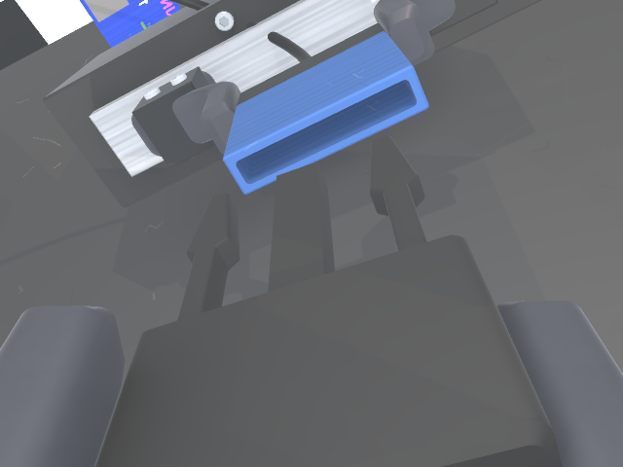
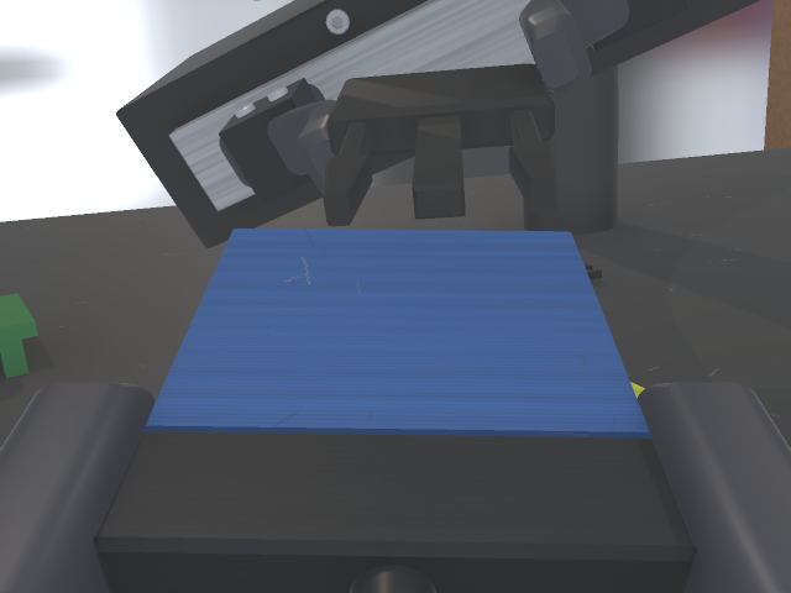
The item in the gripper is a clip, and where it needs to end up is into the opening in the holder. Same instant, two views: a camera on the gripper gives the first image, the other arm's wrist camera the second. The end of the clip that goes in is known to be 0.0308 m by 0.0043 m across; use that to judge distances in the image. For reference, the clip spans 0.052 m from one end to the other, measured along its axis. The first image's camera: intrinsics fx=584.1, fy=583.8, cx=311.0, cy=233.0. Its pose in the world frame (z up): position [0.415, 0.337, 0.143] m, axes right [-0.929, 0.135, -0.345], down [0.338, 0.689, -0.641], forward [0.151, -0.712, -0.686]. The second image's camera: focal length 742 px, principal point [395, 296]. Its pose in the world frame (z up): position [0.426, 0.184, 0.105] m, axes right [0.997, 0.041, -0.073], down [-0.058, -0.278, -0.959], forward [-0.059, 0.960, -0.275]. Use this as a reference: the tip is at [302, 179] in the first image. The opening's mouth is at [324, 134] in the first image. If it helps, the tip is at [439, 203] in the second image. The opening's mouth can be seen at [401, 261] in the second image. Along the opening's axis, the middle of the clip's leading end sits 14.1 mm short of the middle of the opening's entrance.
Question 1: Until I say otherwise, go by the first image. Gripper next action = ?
Tilt the clip's back end 3 degrees nearer to the camera, pivoting on its tip. Twist it 6 degrees anticlockwise, as seen from its back end. Shift the clip 4.1 mm to the right and 1.4 mm nearer to the camera. Then slide it straight in.

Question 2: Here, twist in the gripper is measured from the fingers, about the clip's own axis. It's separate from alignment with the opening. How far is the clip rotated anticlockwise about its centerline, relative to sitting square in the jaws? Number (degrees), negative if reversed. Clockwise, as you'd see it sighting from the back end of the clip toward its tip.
21

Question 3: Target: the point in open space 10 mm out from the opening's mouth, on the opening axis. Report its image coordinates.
[328, 156]

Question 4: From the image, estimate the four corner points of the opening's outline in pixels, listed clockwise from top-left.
[233, 162], [407, 77], [418, 104], [247, 185]

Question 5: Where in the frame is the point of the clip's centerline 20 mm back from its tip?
[302, 258]

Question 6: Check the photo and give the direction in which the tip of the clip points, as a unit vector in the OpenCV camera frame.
[-0.02, -0.53, 0.85]

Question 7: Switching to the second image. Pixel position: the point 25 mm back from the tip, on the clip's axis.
[440, 137]

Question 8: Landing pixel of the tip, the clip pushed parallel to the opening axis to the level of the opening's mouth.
[443, 261]

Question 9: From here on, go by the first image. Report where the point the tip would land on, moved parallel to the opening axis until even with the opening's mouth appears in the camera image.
[300, 144]

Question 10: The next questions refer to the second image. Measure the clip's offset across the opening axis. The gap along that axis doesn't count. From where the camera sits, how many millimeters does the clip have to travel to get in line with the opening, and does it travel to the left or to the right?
4.3 mm, to the left

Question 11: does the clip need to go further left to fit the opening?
yes
